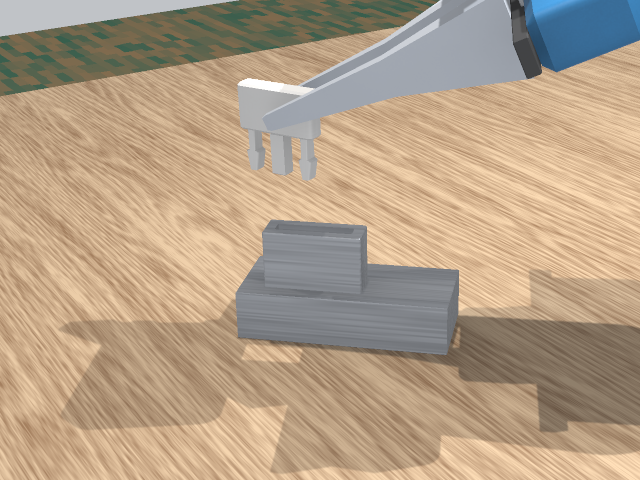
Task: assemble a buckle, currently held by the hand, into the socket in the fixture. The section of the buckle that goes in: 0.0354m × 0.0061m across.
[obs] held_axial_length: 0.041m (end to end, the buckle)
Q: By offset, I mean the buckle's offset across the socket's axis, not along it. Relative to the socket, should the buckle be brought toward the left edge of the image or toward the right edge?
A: It should be brought toward the right edge.

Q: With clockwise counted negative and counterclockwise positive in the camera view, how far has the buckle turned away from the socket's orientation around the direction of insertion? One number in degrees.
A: -21.0°

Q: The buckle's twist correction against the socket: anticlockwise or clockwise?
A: The twist correction is anticlockwise.

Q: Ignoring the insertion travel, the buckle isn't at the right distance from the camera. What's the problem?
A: It's too far from the camera.

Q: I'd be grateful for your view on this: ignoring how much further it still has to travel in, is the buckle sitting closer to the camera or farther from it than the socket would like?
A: farther

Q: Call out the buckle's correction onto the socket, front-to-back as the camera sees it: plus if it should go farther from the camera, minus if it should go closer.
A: -3.5 mm

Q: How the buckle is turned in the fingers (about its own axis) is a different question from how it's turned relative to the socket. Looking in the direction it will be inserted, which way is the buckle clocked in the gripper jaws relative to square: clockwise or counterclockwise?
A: Clockwise

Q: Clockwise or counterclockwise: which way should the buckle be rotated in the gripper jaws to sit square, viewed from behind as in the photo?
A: Counterclockwise
